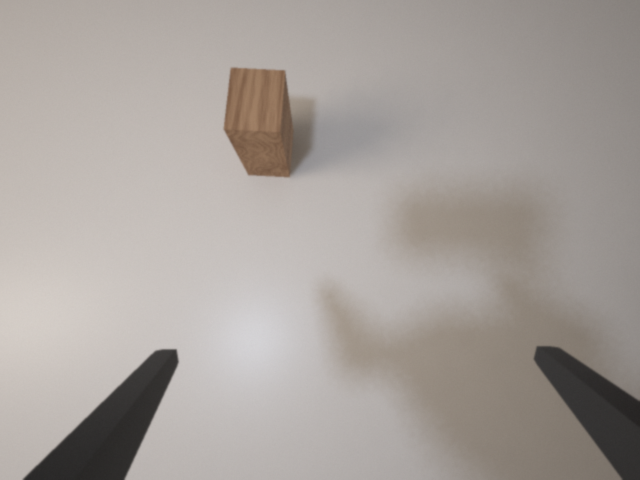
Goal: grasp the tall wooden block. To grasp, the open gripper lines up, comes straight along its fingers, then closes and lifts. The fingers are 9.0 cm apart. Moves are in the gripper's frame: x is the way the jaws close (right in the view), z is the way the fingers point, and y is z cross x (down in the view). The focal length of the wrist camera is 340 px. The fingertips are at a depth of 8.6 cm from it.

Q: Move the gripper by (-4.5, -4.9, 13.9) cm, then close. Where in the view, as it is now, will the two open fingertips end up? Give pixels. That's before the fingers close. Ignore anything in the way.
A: (180, 132) and (333, 131)

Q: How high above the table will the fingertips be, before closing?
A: 6.5 cm

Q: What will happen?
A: It's held firmly, and lifts cleanly.

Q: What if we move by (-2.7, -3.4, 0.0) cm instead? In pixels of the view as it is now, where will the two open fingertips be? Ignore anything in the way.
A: (31, 225) and (446, 223)

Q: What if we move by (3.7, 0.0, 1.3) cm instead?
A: (324, 324) and (634, 322)

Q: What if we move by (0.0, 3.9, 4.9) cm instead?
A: (235, 357) and (447, 355)

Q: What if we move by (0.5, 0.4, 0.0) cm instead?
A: (199, 368) and (550, 365)

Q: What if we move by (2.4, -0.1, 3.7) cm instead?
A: (285, 284) and (537, 282)

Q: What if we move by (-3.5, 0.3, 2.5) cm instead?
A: (100, 313) and (378, 311)
